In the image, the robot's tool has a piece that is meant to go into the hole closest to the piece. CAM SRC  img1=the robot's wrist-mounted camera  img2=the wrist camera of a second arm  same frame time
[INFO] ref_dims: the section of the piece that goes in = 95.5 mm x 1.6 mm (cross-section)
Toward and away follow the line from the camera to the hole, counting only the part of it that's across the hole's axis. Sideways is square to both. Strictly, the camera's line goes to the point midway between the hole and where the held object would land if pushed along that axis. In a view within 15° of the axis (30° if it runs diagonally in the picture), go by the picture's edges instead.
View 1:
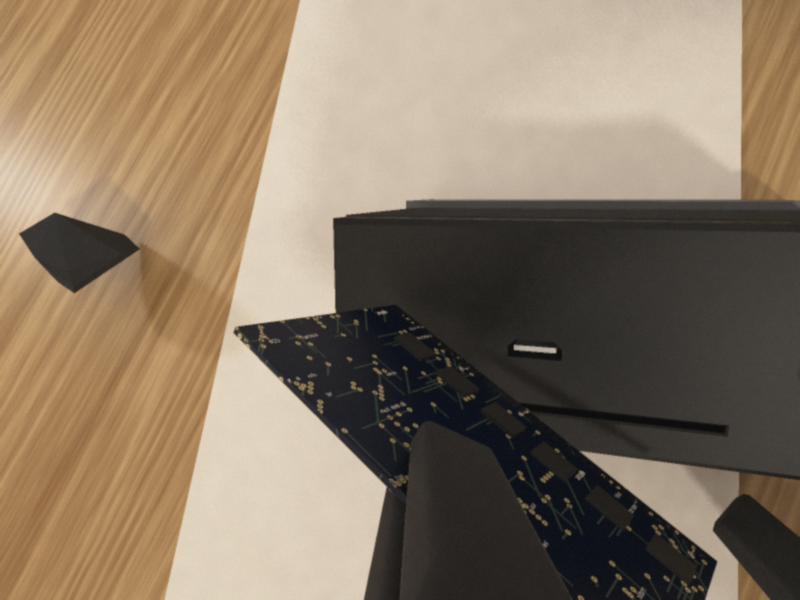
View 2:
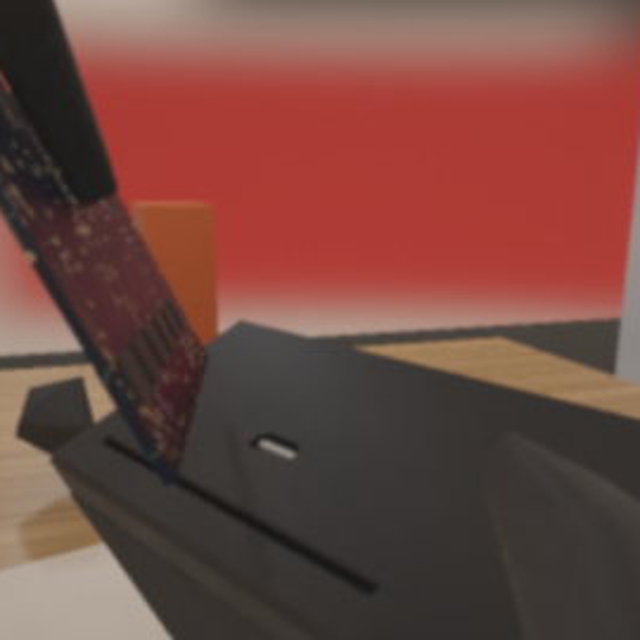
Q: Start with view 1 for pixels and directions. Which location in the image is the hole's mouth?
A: (532, 408)

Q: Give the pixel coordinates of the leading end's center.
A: (531, 416)

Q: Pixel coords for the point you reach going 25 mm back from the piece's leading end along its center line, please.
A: (484, 444)

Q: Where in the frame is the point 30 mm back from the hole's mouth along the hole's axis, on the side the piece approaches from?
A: (516, 453)

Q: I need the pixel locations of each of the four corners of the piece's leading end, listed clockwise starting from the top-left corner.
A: (402, 309), (706, 552), (702, 557), (399, 314)

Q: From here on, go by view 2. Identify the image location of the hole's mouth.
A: (211, 497)

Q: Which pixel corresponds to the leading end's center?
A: (194, 403)

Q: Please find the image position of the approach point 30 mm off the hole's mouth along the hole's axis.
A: (137, 370)

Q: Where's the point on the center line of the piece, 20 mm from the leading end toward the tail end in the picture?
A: (137, 304)

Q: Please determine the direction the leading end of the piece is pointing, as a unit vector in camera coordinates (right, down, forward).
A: [0.44, 0.85, 0.30]

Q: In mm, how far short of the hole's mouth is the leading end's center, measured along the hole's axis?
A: 19 mm

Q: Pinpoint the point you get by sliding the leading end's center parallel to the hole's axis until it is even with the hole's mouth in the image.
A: (237, 483)

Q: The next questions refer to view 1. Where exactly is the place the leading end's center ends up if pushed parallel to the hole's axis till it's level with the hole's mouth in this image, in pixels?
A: (540, 391)

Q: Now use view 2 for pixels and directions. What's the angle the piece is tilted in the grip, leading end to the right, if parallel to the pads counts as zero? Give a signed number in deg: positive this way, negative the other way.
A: 5

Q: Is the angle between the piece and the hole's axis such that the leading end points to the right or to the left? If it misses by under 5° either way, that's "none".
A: none

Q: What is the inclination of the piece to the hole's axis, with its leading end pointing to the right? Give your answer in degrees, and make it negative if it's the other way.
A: 1

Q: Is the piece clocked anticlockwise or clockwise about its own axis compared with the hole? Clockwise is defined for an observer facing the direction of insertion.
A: clockwise

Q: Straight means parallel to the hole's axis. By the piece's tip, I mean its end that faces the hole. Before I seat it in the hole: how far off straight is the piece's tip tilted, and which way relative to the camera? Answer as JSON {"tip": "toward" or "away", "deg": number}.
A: {"tip": "toward", "deg": 17}

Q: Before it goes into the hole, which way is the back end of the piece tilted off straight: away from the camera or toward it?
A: The back end is tilted 17° away from the camera.

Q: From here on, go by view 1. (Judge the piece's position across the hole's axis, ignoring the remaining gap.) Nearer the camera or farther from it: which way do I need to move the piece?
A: Farther from it.

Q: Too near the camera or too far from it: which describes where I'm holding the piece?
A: Too near the camera.
